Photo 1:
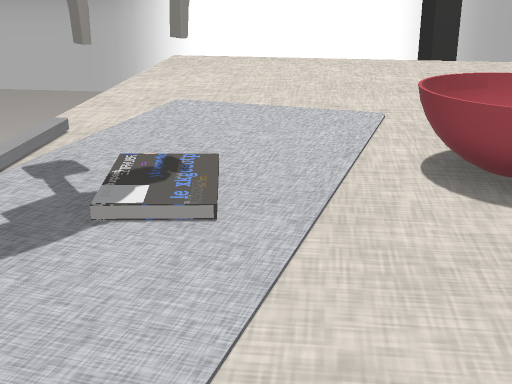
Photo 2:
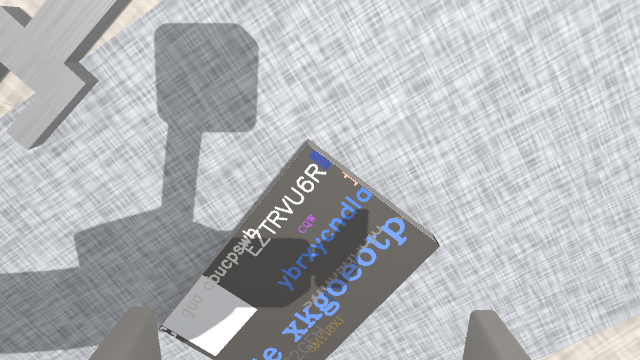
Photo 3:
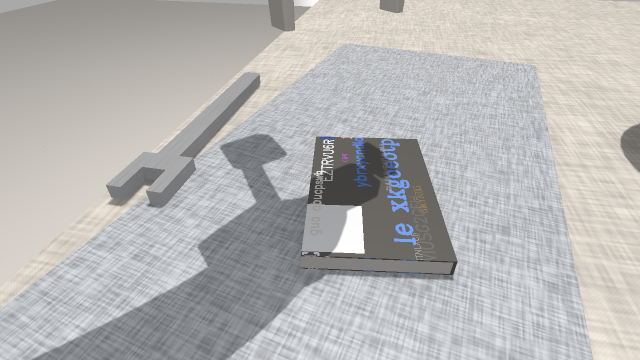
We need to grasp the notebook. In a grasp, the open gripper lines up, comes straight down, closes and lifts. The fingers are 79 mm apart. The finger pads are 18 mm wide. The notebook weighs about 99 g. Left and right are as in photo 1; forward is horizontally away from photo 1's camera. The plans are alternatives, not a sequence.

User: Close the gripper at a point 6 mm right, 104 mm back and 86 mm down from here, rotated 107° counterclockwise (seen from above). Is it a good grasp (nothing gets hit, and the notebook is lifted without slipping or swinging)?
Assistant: No.

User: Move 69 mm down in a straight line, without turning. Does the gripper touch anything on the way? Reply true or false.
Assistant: false

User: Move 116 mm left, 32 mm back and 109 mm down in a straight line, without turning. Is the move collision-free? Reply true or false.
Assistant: false

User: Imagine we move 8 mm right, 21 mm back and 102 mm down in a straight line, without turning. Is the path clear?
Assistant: No
